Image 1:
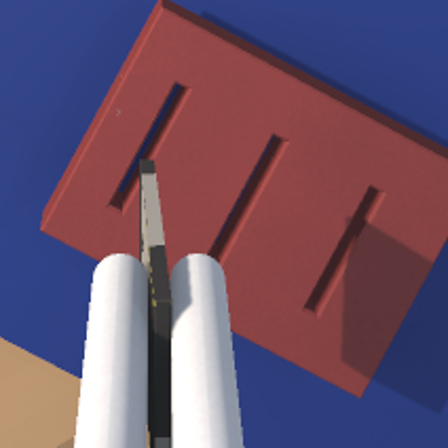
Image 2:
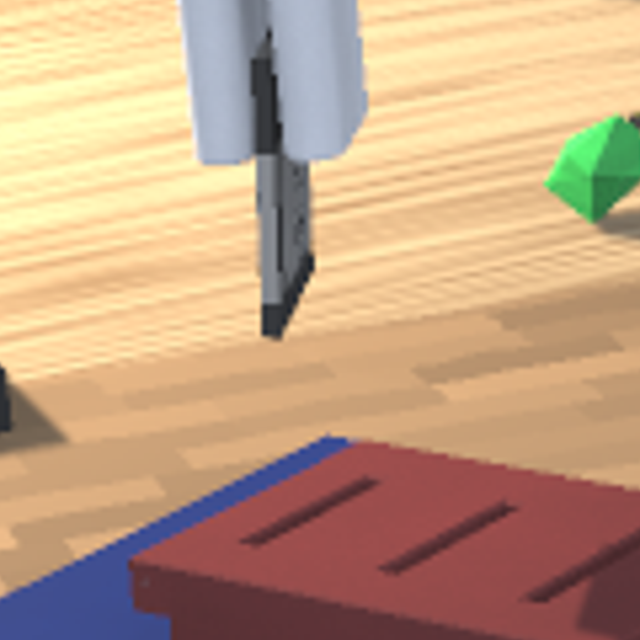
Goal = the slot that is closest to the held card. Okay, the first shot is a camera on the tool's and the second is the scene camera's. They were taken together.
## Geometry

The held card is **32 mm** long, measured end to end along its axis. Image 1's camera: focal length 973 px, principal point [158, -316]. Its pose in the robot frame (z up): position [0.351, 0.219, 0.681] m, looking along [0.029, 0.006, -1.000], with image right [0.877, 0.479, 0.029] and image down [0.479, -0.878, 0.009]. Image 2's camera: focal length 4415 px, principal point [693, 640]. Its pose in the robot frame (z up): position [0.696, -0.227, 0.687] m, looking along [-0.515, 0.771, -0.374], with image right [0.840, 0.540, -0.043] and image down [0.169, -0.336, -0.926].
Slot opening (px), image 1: [149, 148]
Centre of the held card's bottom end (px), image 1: [146, 238]
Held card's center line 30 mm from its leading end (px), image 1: [161, 388]
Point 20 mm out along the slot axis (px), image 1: [151, 211]
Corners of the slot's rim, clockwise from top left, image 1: [176, 84], [188, 90], [122, 212], [110, 206]
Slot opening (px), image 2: [314, 509]
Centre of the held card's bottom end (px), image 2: [289, 305]
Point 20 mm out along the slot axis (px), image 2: [301, 345]
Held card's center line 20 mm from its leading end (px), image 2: [281, 135]
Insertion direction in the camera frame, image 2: [0.04, 0.93, 0.37]
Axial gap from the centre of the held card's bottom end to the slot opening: 0.0252 m
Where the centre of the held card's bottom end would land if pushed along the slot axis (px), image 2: [305, 513]
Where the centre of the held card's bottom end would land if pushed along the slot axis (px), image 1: [144, 155]

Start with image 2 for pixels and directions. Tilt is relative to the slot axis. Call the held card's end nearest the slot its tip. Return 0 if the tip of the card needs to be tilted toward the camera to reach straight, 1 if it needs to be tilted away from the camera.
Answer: 0

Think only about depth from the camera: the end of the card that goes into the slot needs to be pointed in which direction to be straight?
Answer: Toward the camera

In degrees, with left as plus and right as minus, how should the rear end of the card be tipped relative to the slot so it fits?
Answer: +2.1°

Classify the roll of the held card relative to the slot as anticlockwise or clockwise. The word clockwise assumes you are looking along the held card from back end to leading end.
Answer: Anticlockwise

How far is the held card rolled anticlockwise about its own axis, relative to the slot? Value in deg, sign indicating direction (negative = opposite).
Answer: +28.6

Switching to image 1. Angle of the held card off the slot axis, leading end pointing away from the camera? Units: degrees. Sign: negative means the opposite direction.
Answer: -1.2

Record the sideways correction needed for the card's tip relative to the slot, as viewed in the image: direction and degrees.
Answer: Right, 2.3°
